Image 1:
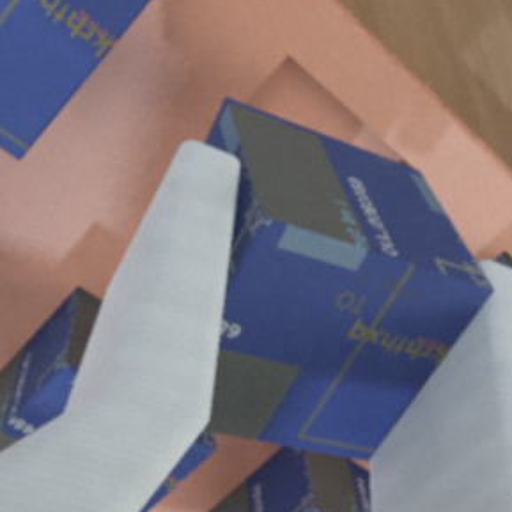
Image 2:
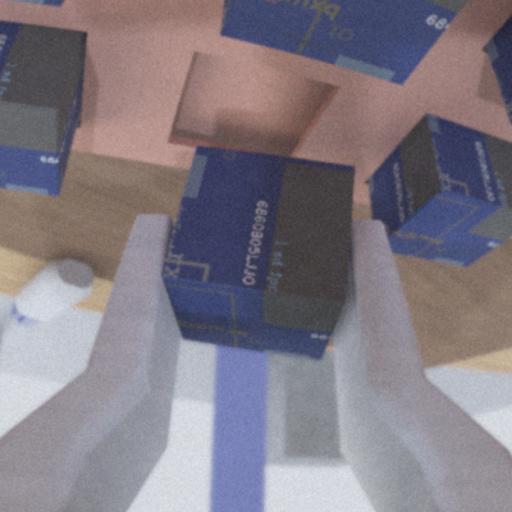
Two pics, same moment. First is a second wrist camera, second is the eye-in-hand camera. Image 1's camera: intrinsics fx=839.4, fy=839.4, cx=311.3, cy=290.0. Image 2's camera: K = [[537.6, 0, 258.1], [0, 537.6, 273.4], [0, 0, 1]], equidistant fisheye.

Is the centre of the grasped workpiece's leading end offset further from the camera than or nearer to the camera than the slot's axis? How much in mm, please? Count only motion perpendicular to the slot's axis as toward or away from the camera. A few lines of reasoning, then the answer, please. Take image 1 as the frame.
Image 1: leading end at [278, 223], slot at [293, 188]
Image 2: leading end at [272, 199], slot at [247, 115]
Let g be the gap along the axis, d the offset away from image 1's camera, and s the offset to the right in image 1
s ≈ -2.7 mm
In image 1 it looks 3.5 mm out along the axis: 0.44 g + 0.9 d + 0.02 s = 3.5
In image 2 it looks 14.0 mm out along the axis: 0.75 g - 0.51 d + 0.41 s = 14.0
Solving: g = 17.1 mm, d = -4.4 mm
Answer: 4.4 mm nearer
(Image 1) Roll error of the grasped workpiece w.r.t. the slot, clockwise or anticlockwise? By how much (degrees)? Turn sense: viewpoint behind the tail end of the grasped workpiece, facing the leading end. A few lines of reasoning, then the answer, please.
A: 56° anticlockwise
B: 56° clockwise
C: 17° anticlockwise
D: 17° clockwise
Across its leading end, its midline runs from [179, 192] to [367, 251]
Matched to the slot, that would run from [197, 166] to [349, 272]
So it's rolled about 17° anticlockwise
Answer: C
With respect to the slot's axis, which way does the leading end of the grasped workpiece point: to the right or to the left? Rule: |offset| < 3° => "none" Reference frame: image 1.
Left
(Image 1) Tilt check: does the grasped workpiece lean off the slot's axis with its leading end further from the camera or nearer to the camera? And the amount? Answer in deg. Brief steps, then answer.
Leading end at [278, 223]
20 mm back along its center line: [316, 336]
If it were straight, that would be at [297, 322]
The difference has a component of 19.8 px further from the camera
At about 8.49 px/mm, that's 19.8 / 8.49 = 2.3 mm
Its tail end leans asin(2.3 / 20) = 7° that way, so its leading end points nearer to the camera
Answer: 7° nearer
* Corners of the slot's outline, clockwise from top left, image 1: [288, 54], [425, 178], [297, 300], [157, 198]
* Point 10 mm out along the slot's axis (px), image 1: [301, 222]
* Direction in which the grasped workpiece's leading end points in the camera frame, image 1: [-0.21, -0.61, 0.76]
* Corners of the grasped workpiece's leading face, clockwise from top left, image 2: [197, 144], [355, 164], [334, 244], [207, 227]
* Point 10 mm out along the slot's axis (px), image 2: [245, 158]
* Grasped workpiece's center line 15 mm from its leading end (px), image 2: [259, 277]
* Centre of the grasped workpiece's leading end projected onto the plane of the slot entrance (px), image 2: [273, 122]
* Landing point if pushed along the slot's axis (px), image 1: [267, 162]
